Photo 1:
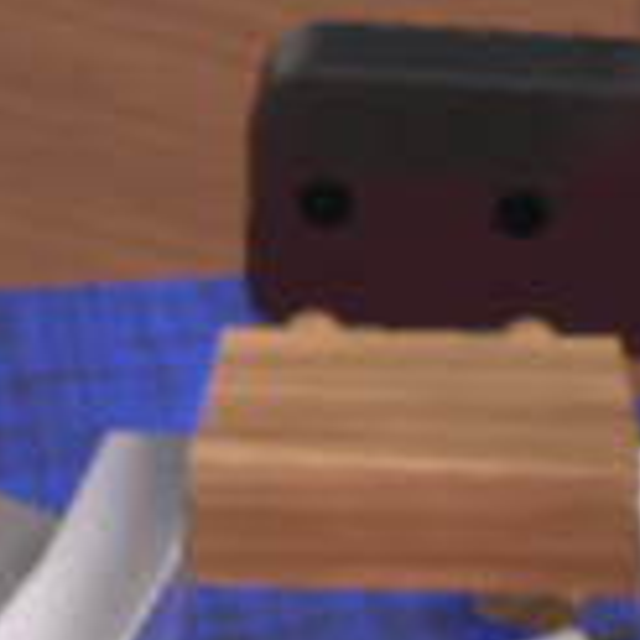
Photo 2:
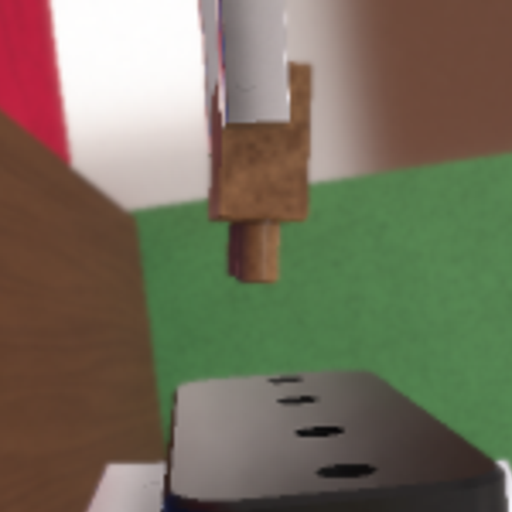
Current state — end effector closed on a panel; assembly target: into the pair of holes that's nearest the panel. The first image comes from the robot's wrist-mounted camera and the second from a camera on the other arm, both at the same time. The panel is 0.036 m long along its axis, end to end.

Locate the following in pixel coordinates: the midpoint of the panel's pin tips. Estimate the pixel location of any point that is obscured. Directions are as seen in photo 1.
(420,342)

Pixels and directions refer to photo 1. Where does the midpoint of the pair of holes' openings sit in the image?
(423,209)

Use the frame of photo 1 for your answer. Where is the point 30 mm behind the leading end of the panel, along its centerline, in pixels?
(416,492)

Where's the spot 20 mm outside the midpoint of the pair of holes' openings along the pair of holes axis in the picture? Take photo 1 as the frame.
(420,295)

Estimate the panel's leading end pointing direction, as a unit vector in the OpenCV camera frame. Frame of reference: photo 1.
[0.00, -0.30, 0.95]

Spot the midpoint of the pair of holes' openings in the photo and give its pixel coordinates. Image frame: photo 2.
(291,389)

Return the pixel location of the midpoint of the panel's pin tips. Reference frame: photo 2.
(250,279)

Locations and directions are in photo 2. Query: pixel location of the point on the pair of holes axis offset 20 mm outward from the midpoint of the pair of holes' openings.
(284,278)

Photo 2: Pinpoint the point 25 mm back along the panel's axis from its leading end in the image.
(255,141)

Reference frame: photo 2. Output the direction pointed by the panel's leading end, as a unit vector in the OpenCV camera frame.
[-0.03, 1.00, -0.04]

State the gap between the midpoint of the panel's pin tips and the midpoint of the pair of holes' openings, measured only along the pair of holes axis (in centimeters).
2.03 cm

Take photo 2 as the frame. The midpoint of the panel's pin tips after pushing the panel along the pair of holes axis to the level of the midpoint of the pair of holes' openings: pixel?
(257,392)

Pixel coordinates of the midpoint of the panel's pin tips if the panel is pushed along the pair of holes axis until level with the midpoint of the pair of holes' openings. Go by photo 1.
(424,252)

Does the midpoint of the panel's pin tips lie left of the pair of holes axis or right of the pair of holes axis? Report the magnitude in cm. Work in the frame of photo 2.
left, 0.62 cm

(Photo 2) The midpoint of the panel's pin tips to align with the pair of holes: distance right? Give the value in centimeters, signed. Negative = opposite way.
0.62

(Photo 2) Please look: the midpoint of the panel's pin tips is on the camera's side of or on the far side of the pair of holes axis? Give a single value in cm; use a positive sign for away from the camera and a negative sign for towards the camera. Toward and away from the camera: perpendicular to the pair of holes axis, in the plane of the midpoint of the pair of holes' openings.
-0.09

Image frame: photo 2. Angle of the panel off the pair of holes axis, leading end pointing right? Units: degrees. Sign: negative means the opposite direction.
-5

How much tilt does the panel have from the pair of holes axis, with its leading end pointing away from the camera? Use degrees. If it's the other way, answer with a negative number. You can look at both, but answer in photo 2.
0

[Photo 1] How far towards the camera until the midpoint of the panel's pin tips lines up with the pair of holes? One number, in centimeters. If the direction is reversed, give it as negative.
0.62

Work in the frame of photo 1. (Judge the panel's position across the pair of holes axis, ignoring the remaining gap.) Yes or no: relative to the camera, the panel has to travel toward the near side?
Yes
